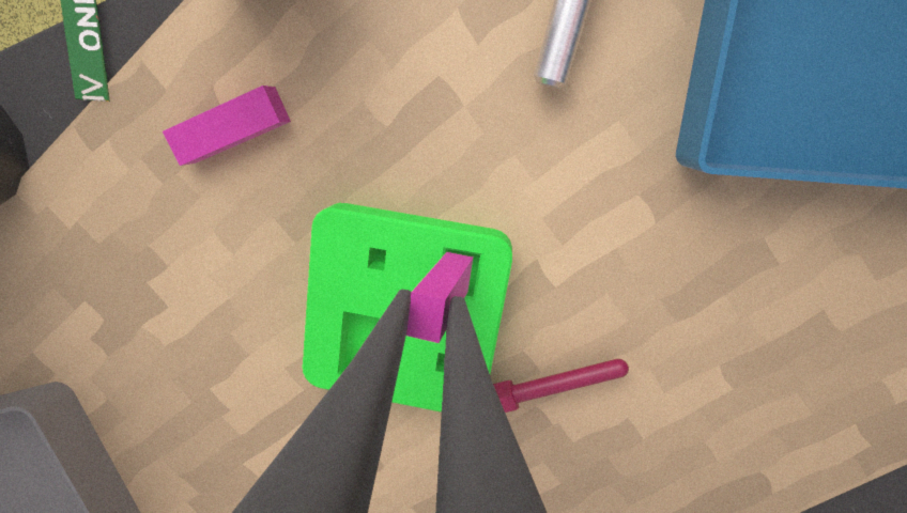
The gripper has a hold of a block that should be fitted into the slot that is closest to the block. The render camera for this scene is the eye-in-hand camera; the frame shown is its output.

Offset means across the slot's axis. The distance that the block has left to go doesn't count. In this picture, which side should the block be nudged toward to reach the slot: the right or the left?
It should be nudged toward the right.

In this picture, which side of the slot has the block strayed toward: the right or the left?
It has strayed toward the left.

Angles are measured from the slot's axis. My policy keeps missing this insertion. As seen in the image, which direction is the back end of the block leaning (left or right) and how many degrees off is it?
Left, 6 degrees

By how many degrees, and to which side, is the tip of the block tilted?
6° to the right

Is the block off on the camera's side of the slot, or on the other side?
the camera's side

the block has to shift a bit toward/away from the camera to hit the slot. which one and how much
away, 1.7 mm
